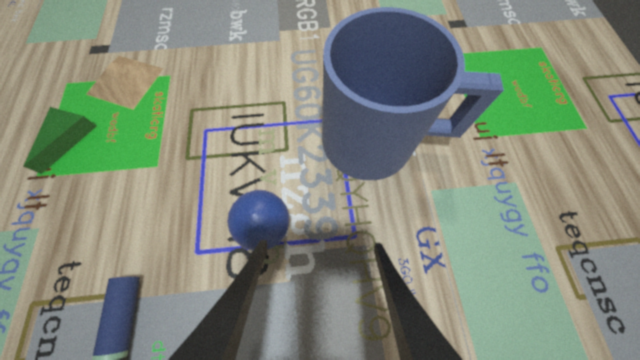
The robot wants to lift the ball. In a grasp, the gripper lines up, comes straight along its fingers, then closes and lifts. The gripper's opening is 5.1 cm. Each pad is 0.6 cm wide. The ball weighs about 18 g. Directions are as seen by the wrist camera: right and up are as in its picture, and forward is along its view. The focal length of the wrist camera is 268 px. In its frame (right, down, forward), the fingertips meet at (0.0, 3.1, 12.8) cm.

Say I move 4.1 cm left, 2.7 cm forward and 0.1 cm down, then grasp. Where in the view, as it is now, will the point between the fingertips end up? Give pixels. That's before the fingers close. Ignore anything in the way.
(250, 235)

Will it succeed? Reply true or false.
false
